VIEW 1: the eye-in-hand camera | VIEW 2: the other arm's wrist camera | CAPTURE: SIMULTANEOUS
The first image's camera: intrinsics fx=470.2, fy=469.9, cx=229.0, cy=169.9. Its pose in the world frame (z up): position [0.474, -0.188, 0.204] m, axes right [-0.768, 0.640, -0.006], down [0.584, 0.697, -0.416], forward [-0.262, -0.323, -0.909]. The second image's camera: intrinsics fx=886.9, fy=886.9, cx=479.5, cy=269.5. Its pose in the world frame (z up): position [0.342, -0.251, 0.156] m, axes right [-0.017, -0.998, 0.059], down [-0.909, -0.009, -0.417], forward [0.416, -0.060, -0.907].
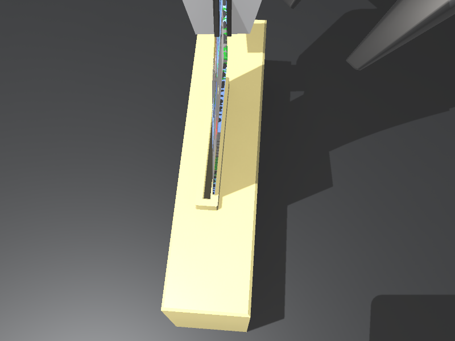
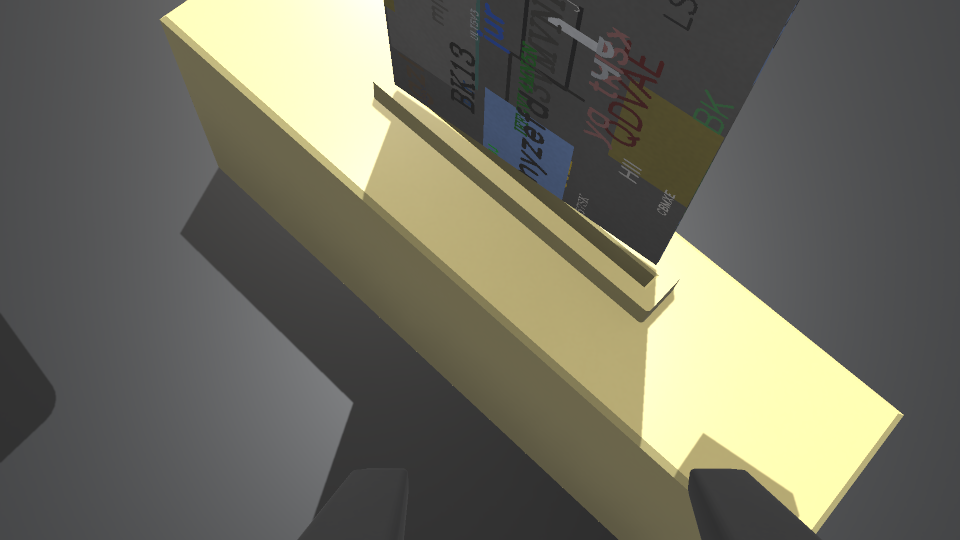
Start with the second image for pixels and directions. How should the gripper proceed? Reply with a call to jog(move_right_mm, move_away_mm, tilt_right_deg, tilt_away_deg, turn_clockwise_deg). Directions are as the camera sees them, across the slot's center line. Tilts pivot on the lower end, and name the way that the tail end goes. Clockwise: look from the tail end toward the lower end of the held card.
jog(0.0, 0.2, 2, 4, 5)
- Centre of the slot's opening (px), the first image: (213, 137)
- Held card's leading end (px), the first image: (213, 135)
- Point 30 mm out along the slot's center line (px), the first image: (210, 97)
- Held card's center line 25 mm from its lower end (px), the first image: (215, 102)
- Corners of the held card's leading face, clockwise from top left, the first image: (212, 84), (214, 84), (214, 191), (212, 191)
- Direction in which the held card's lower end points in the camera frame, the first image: [-0.06, 0.42, 0.91]
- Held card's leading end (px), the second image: (521, 169)
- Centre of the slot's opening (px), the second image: (520, 173)
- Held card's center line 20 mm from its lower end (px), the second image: (529, 104)
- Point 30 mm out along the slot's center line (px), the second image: (542, 60)
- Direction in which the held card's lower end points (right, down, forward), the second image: [-0.02, 0.37, 0.93]
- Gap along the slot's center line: 1.5 mm
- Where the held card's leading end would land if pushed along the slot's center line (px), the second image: (520, 174)
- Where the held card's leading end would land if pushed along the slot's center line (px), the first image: (213, 136)
